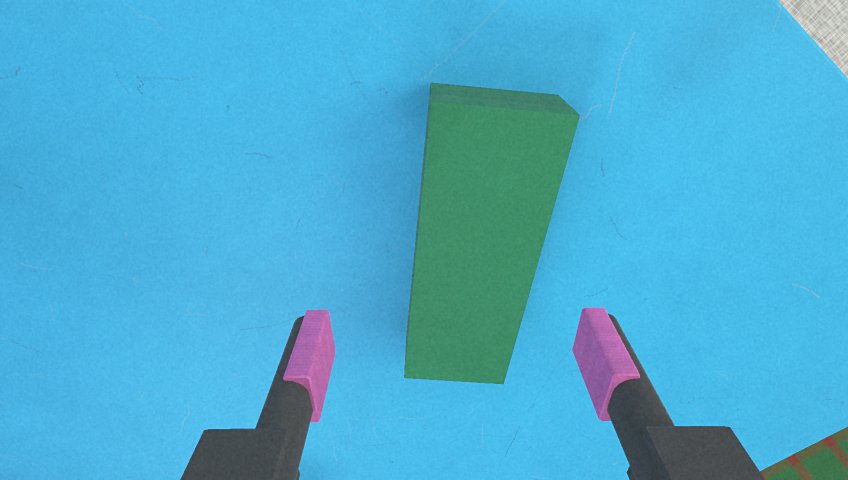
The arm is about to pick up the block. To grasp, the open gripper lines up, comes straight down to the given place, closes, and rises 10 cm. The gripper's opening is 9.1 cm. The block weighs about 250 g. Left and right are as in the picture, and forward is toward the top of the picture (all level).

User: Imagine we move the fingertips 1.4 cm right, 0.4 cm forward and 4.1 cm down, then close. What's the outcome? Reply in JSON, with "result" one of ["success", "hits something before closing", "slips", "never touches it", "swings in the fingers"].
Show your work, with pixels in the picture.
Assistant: Open fingertips: [380, 259] and [582, 258]
Their height above the table: 3.6 cm
Way in: clear.
Between the pads: nothing. They close 0.4 cm short of it.
Answer: {"result": "never touches it"}

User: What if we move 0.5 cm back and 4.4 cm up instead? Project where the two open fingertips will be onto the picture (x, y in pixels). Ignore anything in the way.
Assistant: [307, 453] and [618, 451]

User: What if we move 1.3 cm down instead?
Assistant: [338, 308] and [566, 306]
